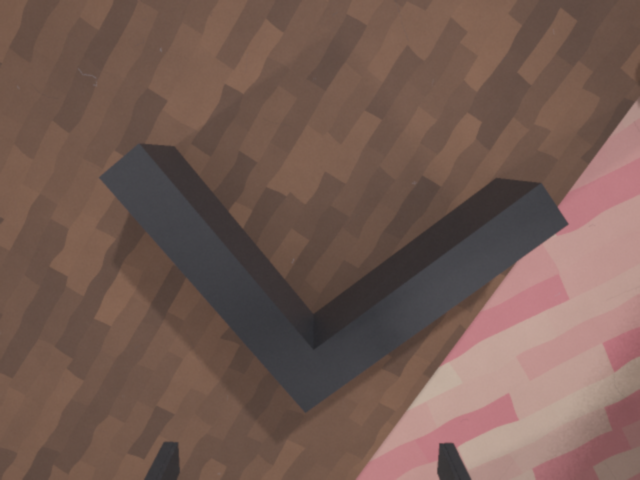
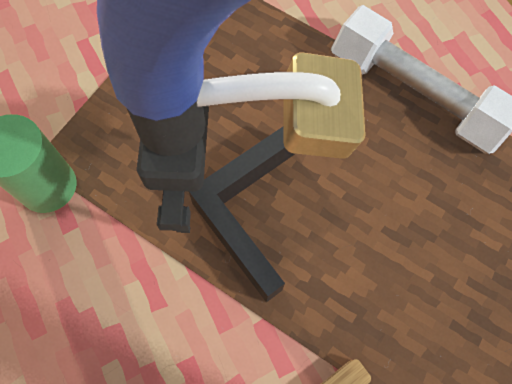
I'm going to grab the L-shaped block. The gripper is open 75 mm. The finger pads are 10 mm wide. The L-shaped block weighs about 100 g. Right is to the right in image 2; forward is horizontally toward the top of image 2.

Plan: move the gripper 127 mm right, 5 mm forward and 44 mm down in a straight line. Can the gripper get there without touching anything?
No.
